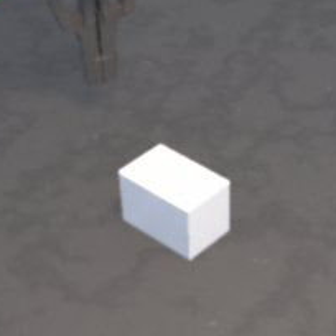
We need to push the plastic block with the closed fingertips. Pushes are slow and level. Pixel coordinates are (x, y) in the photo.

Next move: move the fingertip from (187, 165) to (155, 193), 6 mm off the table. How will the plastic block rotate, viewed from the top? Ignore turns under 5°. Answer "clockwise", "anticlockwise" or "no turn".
anticlockwise
